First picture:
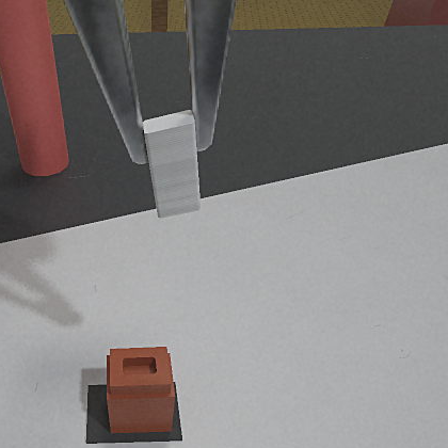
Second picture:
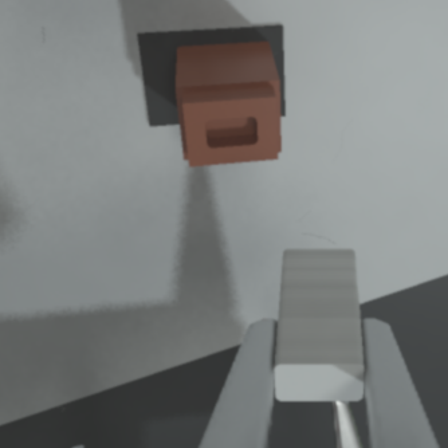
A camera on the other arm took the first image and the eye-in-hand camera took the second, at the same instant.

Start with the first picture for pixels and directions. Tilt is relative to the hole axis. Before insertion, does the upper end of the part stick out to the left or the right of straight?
left
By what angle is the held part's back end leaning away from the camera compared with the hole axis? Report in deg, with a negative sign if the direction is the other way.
-1
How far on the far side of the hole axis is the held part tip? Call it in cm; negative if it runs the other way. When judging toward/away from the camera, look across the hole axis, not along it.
1.12
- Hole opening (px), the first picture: (139, 365)
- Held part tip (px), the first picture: (178, 207)
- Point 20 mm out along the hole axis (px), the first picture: (139, 338)
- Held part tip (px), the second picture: (319, 265)
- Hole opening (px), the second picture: (231, 132)
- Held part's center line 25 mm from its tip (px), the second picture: (319, 363)
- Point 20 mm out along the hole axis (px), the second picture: (235, 166)
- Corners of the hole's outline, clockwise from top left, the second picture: (204, 120), (256, 116), (258, 144), (207, 148)
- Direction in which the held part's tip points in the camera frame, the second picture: [0.00, -0.47, 0.88]
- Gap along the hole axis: 7.70 cm
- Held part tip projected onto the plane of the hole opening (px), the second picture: (276, 100)
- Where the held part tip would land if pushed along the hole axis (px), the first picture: (167, 348)
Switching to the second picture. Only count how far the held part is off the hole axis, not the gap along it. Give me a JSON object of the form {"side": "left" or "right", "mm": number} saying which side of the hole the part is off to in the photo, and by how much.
{"side": "right", "mm": 15.1}
